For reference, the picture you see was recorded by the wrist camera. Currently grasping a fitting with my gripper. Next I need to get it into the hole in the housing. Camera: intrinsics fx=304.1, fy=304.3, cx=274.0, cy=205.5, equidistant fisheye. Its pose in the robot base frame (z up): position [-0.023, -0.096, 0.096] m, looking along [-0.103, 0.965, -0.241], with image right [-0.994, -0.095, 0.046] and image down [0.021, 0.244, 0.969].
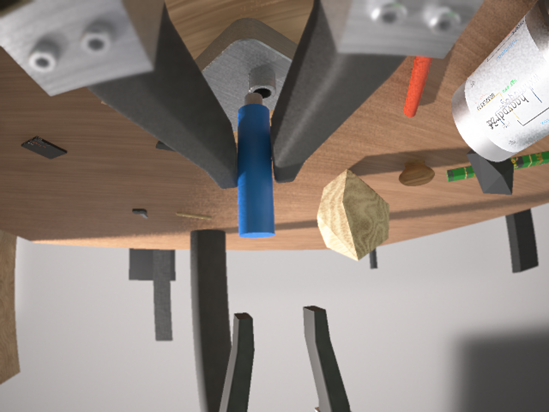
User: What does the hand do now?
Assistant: Move the fitting 3.3 mm right and 6.2 mm away from the camera. Then push it straight in.
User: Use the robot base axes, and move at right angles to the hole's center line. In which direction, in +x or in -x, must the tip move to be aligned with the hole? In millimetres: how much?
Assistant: -x, 3.7 mm
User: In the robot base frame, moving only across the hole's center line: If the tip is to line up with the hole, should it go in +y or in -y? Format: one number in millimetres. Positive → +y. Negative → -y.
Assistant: 6.0
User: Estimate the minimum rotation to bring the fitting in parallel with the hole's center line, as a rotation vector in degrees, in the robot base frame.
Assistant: [0, 0, 0]
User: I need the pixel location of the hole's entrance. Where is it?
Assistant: [262, 93]
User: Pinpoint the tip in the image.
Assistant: [253, 97]
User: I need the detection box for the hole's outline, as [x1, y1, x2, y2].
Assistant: [253, 88, 271, 98]
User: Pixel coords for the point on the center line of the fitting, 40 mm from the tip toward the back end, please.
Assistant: [256, 207]
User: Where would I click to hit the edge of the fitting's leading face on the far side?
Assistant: [253, 102]
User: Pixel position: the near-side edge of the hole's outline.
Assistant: [262, 88]
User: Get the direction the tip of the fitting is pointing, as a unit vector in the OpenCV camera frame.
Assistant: [-0.05, -0.97, 0.24]
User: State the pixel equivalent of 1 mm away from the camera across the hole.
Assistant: 1.5
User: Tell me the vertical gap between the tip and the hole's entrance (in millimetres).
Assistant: 6.0 mm
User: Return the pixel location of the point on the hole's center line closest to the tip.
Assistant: [262, 106]
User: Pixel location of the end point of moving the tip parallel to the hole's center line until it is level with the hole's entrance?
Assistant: [253, 84]
